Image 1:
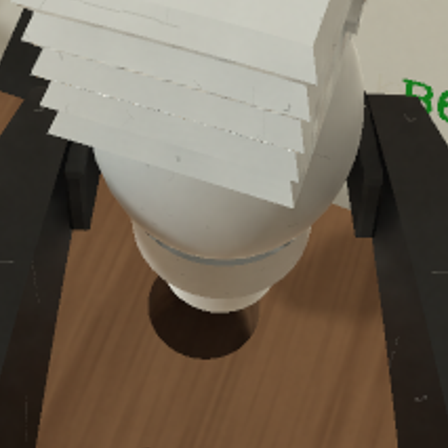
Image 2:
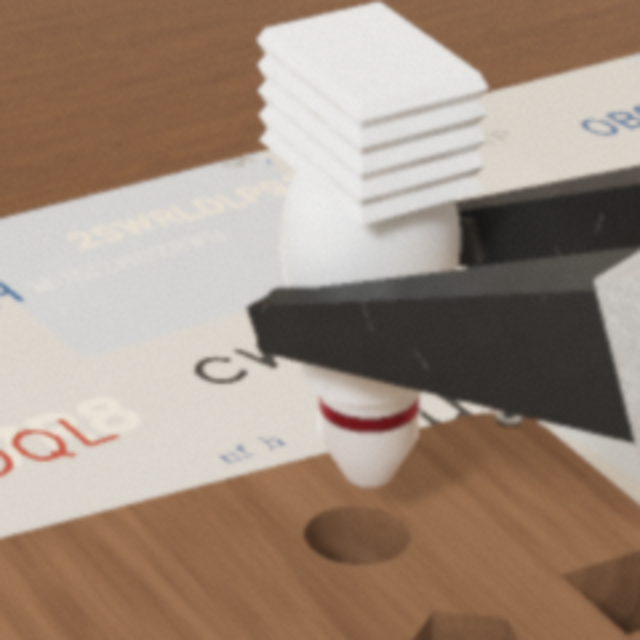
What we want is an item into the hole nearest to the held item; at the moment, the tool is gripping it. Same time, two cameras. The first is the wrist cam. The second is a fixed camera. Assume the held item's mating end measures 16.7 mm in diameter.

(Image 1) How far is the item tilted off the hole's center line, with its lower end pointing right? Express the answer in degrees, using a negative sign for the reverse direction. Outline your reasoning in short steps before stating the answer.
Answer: Lower end at (219, 280)
50 mm back along its center line: (226, 81)
If it were straight, that would be at (262, 81)
The difference has a component of 35.4 px left
At about 10.18 px/mm, that's 35.4 / 10.18 = 3.5 mm
Its rear end leans asin(3.5 / 50) = 4° that way, so its lower end points right
Answer: +4
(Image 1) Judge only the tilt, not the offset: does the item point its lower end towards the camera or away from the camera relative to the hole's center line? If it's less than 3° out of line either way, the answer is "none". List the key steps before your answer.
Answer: Lower end at (219, 280)
50 mm back along its center line: (226, 81)
If it were straight, that would be at (262, 81)
The difference has a component of 6.4 px towards the camera
At about 8.11 px/mm, that's 6.4 / 8.11 = 0.8 mm
Its rear end leans asin(0.8 / 50) = 1° that way, so its lower end points away from the camera
Answer: none
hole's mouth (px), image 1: (204, 305)
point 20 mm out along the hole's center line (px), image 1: (214, 254)
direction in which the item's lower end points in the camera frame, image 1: [0.00, 0.45, 0.89]
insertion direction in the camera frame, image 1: [-0.07, 0.45, 0.89]
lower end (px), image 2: (368, 473)
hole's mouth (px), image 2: (357, 535)
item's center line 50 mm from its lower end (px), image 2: (370, 211)
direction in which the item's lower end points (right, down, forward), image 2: [-0.02, 0.79, 0.61]
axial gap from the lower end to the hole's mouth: 12.3 mm
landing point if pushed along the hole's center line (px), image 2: (365, 533)
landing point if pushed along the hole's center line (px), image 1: (212, 310)
